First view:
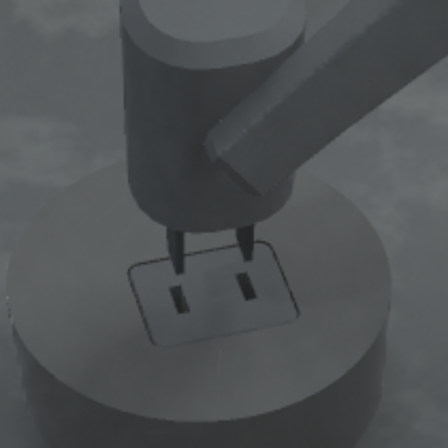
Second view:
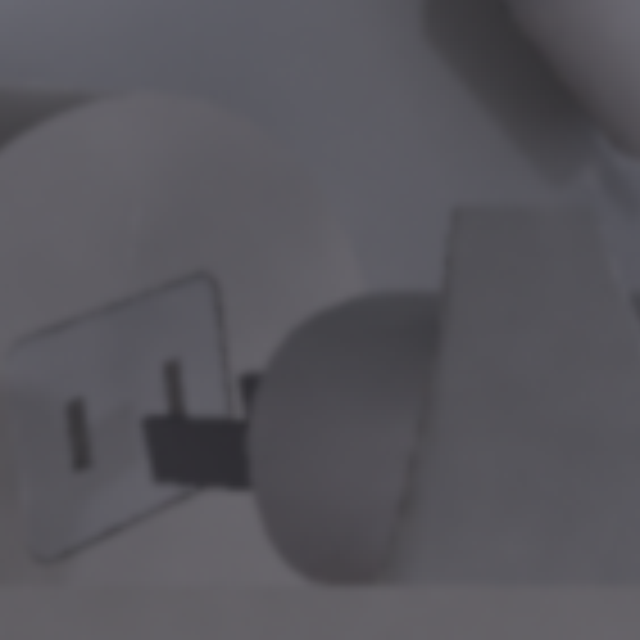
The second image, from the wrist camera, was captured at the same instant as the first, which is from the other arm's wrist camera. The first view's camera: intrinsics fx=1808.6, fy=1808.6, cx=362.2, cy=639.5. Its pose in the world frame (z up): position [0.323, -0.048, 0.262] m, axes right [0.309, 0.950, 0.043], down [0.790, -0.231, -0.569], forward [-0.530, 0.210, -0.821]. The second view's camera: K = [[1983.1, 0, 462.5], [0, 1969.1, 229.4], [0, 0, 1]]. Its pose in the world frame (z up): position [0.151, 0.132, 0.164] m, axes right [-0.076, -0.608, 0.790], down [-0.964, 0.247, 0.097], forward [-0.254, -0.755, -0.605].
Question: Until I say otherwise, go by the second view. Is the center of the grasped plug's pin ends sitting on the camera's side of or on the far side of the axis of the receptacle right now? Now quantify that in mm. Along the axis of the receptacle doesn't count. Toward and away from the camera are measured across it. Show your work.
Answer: The second view: tip at [199, 426], receptacle at [128, 413]
The first view: tip at [209, 255], receptacle at [212, 292]
Let g be the gap along the axis, d the offset away from the second view's camera, and s the offset downward in the second view
s ≈ -0.3 mm
In the second view it looks 6.7 mm out along the axis: 0.7 g + 0.72 d = 6.7
In the first view it looks -0.3 mm across the axis (right is positive): -0.97 d + 0.24 s = -0.3
Solving: g = 9.3 mm, d = 0.2 mm
Final answer: far side, 0.2 mm

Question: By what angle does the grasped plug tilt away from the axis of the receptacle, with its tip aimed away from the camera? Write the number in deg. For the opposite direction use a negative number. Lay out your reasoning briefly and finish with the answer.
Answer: If it were straight, the grasped plug would be seen about 46° from end-on
It's seen about 43° from end-on
Its rear end leans 46 - 43 = 3° towards the camera, so its tip points away from the camera
Final answer: +3

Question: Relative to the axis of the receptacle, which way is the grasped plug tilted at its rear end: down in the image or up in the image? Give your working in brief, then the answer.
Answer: Tip at [199, 426]
20 mm back along its center line: [355, 435]
If it were straight, that would be at [359, 461]
The difference has a component of 24.2 px up in the image
At about 11.34 px/mm, that's 24.2 / 11.34 = 2.1 mm
Its rear end leans asin(2.1 / 20) = 6° that way, so its tip points down in the image
Final answer: up
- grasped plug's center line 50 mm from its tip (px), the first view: [212, 45]
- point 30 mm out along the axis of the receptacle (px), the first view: [208, 165]
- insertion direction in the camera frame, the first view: [-0.04, 0.57, 0.82]
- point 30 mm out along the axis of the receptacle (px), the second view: [362, 465]
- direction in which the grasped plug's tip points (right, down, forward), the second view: [-0.77, 0.02, 0.63]
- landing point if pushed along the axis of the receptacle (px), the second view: [130, 411]
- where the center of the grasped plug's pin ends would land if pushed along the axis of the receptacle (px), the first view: [211, 293]

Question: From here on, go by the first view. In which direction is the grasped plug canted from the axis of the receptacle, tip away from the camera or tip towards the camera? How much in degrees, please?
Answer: away, 7°

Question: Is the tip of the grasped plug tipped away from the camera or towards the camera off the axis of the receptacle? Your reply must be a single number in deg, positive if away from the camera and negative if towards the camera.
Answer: +7
